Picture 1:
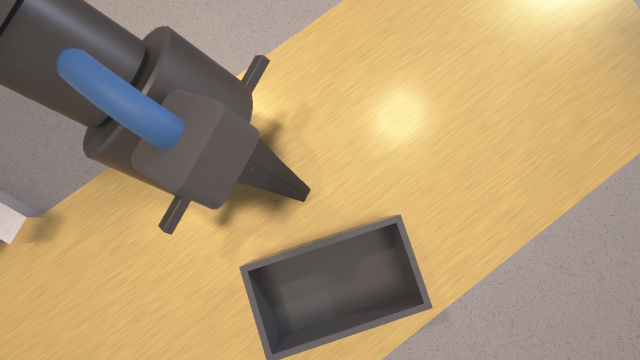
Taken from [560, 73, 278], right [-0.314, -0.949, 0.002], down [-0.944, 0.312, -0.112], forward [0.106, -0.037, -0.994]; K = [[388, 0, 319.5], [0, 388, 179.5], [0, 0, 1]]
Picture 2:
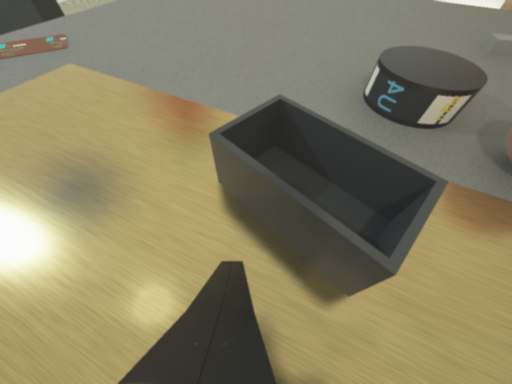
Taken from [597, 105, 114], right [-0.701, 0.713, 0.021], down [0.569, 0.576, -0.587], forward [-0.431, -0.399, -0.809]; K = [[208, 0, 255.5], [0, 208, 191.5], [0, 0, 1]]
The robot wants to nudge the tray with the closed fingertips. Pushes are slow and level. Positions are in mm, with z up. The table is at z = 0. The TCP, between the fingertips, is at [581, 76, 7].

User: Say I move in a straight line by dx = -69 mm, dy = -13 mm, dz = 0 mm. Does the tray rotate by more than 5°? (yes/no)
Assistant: yes

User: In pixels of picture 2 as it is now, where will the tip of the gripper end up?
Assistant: [296, 177]

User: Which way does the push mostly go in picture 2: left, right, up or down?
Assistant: up

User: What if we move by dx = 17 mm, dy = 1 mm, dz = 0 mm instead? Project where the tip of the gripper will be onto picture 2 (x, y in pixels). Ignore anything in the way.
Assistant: [207, 292]
